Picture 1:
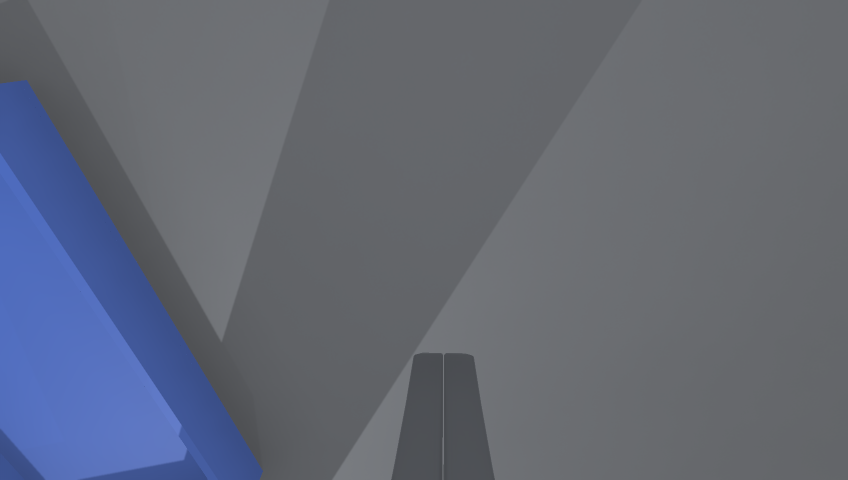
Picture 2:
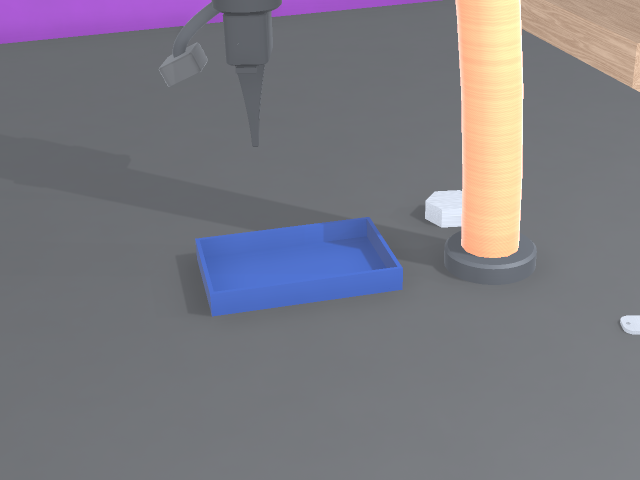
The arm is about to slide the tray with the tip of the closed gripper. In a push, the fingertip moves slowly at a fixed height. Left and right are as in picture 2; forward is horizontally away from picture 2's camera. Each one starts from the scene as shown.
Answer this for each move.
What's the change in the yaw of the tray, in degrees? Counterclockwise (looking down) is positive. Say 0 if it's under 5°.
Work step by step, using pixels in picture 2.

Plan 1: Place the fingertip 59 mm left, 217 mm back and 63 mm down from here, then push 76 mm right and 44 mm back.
Center of mass: (296, 268)
Path: (184, 293) to (262, 315)
Looking along the push, its line passes 94 mm right of the center of mass.
Pushing on the right turns it counterclockwise.
Answer: 25

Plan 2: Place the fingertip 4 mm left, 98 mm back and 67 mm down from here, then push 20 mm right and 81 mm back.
Center of mass: (296, 268)
Path: (250, 239) to (265, 275)
Looking along the push, its line passes 31 mm right of the center of mass.
Pushing on the right turns it counterclockwise.
Answer: 25

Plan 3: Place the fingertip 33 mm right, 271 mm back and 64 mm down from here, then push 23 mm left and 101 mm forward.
Center of mass: (296, 268)
Path: (279, 321) to (259, 269)
Looking along the push, its line passes 35 mm left of the center of mass.
Pushing on the left turns it clockwise.
Answer: -28

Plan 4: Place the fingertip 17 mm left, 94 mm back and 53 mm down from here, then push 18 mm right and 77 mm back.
Center of mass: (296, 268)
Path: (237, 226) to (249, 259)
Looking along the push, its line passes 45 mm right of the center of mass.
Pushing on the right turns it counterclockwise.
Answer: 23

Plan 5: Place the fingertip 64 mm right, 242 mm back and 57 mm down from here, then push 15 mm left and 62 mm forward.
Center of mass: (296, 268)
Path: (314, 297) to (299, 266)
Looking along the push, its line passes 1 mm right of the center of mass.
That leaves almost no lever to turn it.
Answer: 0

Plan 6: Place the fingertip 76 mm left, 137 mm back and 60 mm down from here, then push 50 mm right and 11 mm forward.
Center of mass: (296, 268)
Path: (176, 252) to (226, 245)
Looking along the push, its line passes 57 mm left of the center of mass.
Pushing on the left turns it clockwise.
Answer: -10
